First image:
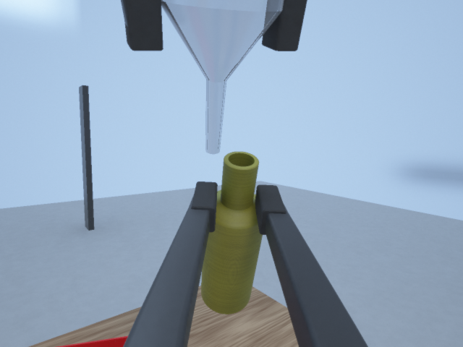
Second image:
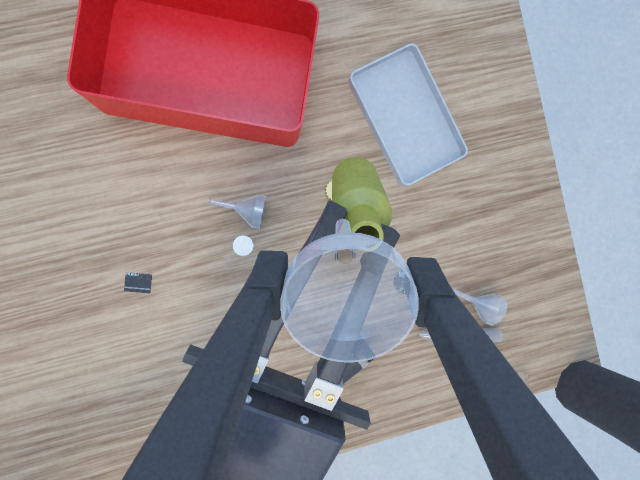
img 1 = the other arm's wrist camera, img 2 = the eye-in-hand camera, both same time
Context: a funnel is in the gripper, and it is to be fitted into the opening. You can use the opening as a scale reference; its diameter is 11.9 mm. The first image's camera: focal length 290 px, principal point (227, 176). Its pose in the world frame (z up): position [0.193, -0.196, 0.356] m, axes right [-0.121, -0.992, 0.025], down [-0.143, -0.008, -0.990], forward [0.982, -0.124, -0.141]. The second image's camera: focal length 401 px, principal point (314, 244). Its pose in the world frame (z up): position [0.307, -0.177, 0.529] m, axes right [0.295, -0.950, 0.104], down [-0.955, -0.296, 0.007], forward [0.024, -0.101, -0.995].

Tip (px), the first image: (212, 150)
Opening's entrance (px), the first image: (241, 159)
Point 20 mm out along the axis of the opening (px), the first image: (246, 117)
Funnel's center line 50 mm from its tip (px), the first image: (219, 26)
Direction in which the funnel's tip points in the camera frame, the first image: [-0.08, 0.83, 0.55]
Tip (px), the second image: (342, 225)
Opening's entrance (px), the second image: (366, 237)
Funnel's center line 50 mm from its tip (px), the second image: (346, 280)
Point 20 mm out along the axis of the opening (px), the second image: (370, 256)
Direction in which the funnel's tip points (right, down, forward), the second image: [0.03, -0.42, 0.91]
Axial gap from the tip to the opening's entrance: 2.6 mm
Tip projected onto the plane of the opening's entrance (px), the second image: (342, 223)
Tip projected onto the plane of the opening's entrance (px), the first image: (212, 155)
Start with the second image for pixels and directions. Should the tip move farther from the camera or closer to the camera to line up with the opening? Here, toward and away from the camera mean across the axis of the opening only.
Farther
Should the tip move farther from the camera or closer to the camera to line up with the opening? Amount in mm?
Farther, 8.7 mm
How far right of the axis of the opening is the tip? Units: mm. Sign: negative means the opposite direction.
-10.0
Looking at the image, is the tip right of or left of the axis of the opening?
Left
